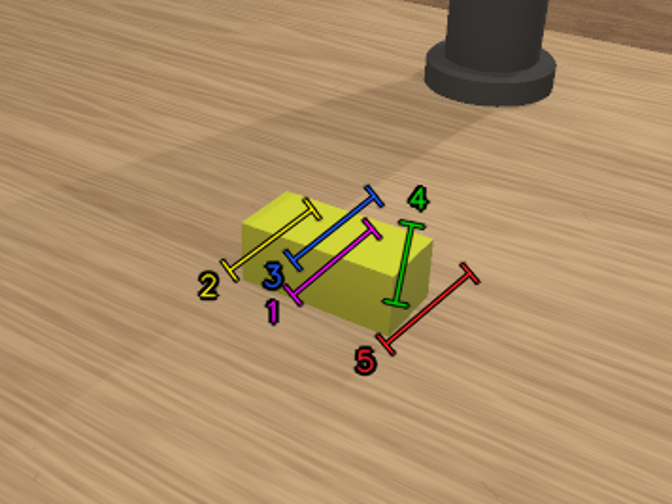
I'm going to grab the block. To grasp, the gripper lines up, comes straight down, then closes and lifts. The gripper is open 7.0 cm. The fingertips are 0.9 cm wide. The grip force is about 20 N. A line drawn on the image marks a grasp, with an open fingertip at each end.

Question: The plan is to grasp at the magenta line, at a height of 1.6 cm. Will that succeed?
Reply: Yes
